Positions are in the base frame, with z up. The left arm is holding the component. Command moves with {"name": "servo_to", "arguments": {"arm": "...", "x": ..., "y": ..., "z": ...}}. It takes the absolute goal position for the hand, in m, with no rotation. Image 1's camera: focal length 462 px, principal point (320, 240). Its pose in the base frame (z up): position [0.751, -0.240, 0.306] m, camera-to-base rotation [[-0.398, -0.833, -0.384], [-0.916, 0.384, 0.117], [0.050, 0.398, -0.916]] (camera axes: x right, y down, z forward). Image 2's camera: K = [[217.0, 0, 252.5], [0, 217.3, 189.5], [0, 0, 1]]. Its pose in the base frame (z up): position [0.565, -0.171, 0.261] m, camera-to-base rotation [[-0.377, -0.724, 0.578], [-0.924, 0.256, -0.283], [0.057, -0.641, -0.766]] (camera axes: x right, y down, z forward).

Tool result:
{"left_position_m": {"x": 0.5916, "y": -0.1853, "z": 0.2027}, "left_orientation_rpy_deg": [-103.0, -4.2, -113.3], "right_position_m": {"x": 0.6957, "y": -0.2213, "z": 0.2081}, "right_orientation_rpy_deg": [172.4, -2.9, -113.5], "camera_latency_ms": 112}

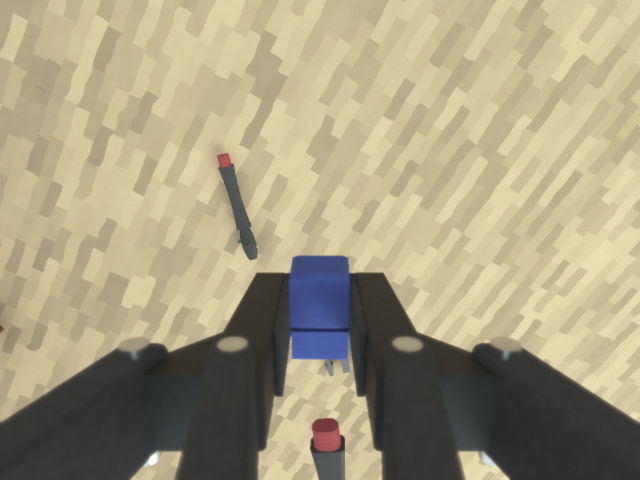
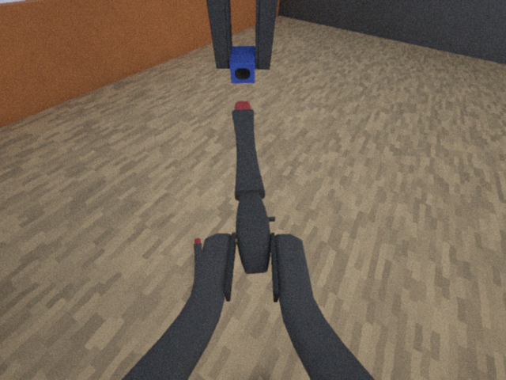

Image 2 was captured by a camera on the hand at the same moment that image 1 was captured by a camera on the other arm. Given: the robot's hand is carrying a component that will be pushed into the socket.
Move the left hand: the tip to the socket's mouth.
{"name": "servo_to", "arguments": {"arm": "left", "x": 0.6191, "y": -0.1956, "z": 0.2053}}

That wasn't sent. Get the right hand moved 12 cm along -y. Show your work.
Now at {"x": 0.6957, "y": -0.2213, "z": 0.2081}
Move by {"x": 0.0000, "y": -0.1200, "z": 0.0000}
x: 0.6957 + 0.0000 = 0.6957
y: -0.2213 - 0.1200 = -0.3413
z: 0.2081 + 0.0000 = 0.2081
So: {"name": "servo_to", "arguments": {"arm": "right", "x": 0.6957, "y": -0.3413, "z": 0.2081}}
